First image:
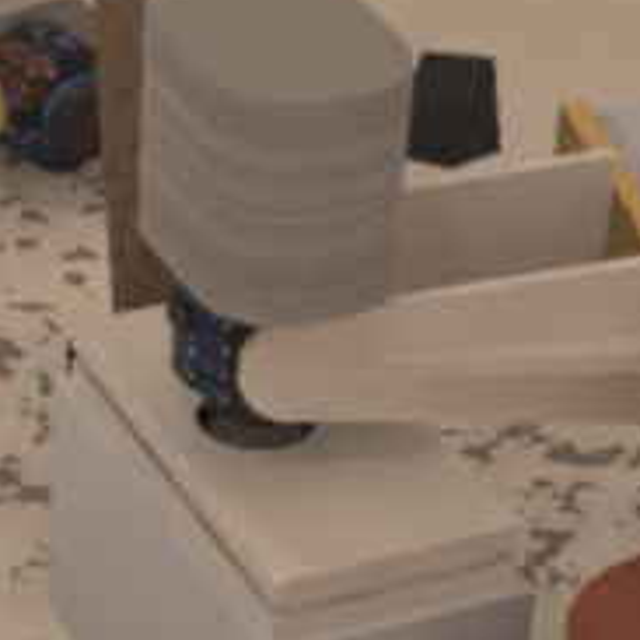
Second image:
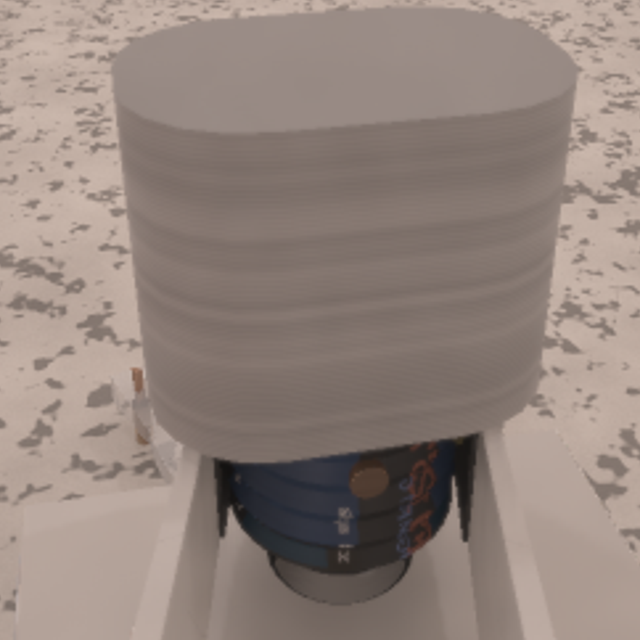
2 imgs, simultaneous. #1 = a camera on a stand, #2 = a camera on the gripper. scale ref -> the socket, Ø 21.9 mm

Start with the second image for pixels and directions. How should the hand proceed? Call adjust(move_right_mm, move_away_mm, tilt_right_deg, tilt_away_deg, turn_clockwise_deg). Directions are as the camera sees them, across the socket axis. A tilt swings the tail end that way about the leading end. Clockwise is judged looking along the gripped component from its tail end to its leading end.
adjust(0.0, 0.0, 0, 0, 0)
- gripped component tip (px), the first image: (257,398)
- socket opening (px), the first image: (256,417)
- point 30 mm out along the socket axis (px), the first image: (263,284)
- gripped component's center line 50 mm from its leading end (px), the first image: (269,170)
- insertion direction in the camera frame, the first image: [-0.01, 0.80, 0.61]
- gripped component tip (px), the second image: (340,525)
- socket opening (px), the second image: (339,545)
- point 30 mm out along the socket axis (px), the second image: (340,400)
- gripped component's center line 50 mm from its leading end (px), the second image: (341,259)
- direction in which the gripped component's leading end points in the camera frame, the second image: [0.01, 0.87, 0.50]
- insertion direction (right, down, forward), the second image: [0.01, 0.87, 0.50]
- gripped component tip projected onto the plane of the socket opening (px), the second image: (339,545)
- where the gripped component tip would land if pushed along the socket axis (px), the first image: (256,417)
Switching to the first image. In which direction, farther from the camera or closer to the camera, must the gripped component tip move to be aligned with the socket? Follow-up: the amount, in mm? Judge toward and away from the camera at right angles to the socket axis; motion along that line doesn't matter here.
0 mm
